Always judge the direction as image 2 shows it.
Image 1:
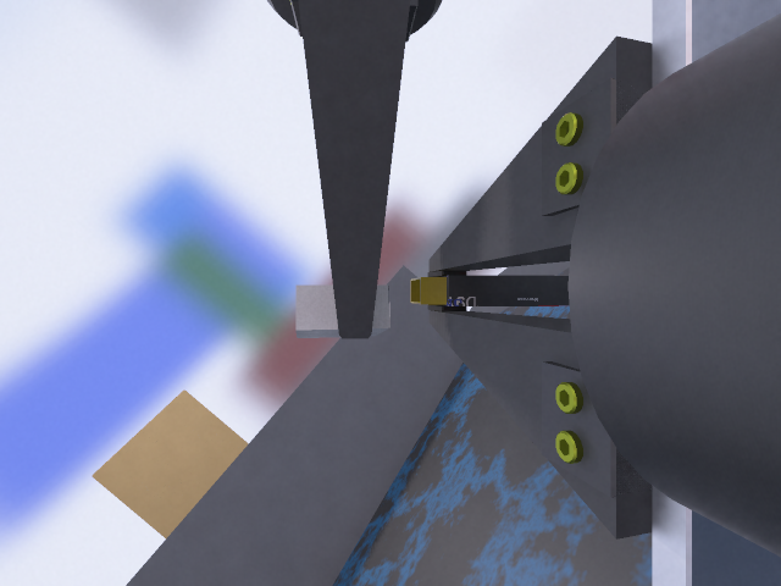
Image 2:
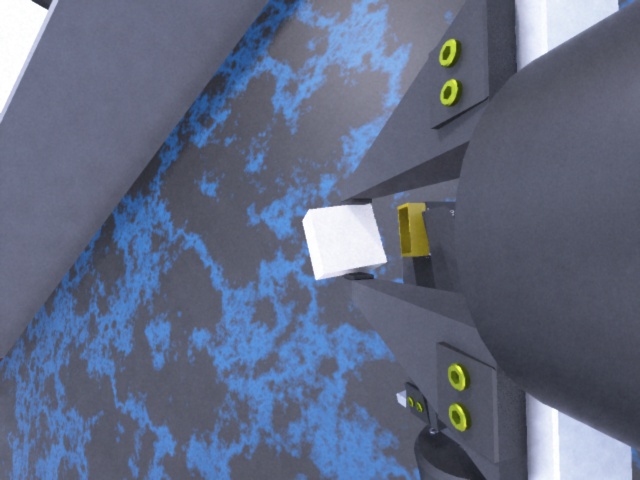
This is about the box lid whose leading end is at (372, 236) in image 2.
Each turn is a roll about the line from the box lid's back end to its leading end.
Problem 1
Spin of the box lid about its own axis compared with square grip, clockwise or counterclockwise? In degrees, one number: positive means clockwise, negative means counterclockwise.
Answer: -16.9

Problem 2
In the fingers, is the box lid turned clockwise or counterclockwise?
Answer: counterclockwise
